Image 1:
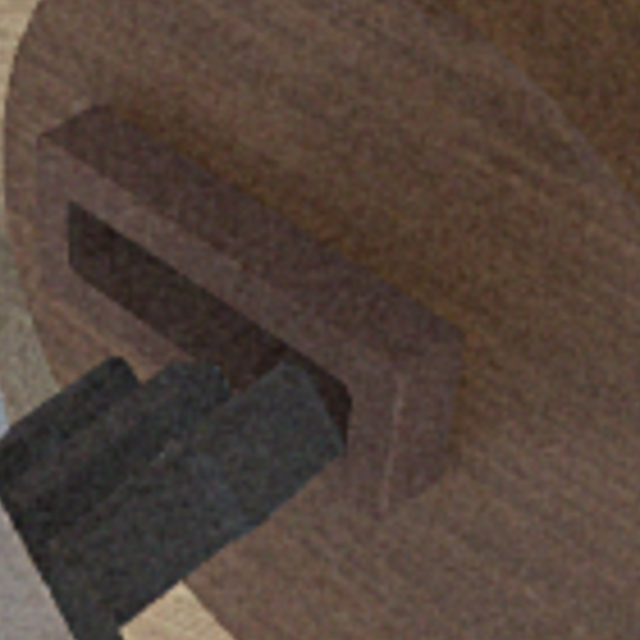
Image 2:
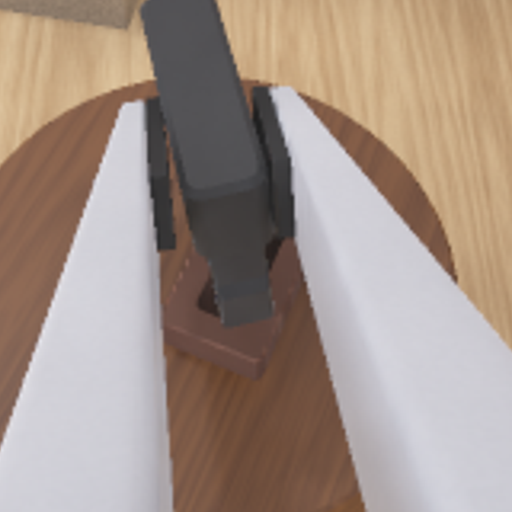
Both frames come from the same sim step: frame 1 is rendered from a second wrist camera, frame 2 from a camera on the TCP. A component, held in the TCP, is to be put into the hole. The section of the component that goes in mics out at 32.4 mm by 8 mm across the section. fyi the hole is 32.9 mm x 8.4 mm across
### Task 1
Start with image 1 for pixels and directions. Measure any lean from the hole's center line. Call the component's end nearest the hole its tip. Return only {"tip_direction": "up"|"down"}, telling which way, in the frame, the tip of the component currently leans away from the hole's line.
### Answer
{"tip_direction": "up"}
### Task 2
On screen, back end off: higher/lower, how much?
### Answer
Lower, 4°
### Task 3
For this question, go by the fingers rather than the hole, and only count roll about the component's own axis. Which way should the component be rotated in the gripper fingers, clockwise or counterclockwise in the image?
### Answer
Clockwise
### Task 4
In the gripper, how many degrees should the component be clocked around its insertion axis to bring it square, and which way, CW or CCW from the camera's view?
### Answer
6° CW
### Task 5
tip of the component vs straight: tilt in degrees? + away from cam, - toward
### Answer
-5°
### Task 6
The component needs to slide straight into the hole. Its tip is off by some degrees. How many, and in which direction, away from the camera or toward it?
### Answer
5 degrees, toward the camera.
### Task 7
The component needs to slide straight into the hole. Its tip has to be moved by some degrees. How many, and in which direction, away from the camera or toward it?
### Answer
5 degrees, away from the camera.
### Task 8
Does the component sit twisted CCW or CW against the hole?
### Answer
It sits twisted 35° CCW.
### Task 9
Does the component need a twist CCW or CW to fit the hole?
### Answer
It needs a 35° twist CW.
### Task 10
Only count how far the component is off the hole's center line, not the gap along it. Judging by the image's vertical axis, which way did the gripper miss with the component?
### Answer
Down
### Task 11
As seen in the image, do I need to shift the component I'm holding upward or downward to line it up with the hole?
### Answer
upward
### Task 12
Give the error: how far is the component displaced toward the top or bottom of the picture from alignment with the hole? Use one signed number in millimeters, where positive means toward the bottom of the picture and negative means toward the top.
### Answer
+6 mm
